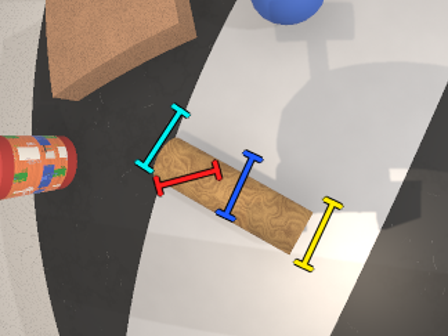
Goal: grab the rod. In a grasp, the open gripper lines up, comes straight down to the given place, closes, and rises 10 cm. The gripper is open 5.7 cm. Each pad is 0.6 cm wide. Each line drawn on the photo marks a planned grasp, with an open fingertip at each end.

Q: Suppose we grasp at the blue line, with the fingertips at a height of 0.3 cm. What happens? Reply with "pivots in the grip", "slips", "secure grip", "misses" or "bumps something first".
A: secure grip
